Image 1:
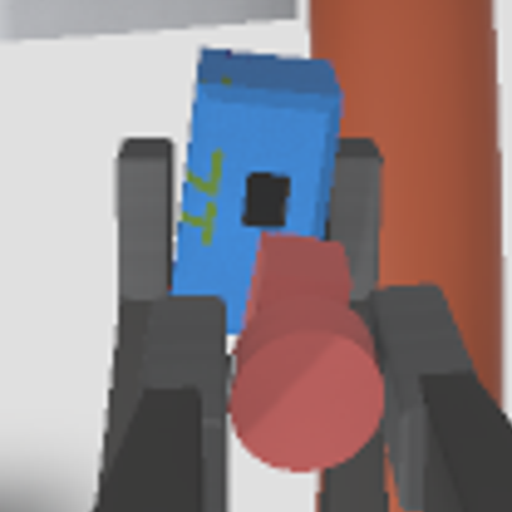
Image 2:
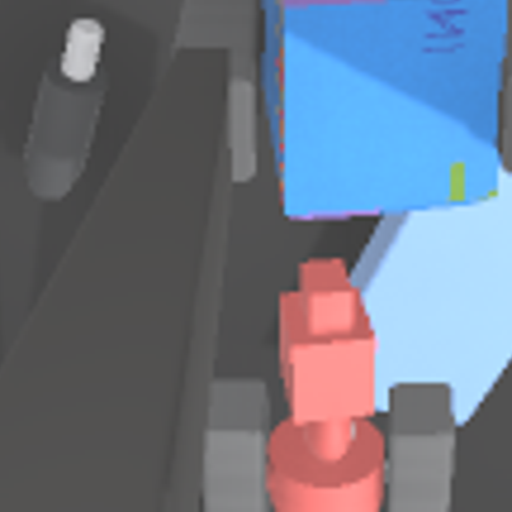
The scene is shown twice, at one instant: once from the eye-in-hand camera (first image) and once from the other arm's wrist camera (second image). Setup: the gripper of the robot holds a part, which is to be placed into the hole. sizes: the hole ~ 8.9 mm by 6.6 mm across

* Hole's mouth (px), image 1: [266, 200]
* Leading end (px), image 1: [291, 260]
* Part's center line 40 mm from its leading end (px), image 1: [306, 396]
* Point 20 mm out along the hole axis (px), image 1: [271, 247]
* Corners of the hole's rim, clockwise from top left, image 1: [248, 171], [292, 175], [284, 230], [240, 225]
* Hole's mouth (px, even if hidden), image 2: [347, 117]
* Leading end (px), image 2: [326, 276]
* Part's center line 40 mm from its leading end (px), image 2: [326, 482]
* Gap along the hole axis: 25 mm
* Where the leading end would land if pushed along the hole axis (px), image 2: [327, 118]
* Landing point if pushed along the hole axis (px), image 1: [282, 201]
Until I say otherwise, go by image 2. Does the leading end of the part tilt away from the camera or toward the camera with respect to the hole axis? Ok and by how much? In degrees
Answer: 0°
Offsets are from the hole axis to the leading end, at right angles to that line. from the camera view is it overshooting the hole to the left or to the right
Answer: to the left
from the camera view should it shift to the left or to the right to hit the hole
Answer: to the right
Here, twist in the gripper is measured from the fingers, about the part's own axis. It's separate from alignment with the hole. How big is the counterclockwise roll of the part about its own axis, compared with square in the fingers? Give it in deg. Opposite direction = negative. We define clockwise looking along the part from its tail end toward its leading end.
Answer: -12
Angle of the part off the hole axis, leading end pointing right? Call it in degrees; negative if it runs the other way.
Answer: -1
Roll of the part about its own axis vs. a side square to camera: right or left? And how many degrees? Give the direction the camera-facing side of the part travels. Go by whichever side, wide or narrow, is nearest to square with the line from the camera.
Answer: Can't tell exactly from this view: probably between 12° left and 23° right. I'd look again from closer, or from another side.
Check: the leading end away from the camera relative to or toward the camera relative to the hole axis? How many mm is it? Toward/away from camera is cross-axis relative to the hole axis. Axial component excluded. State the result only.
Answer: 0 mm
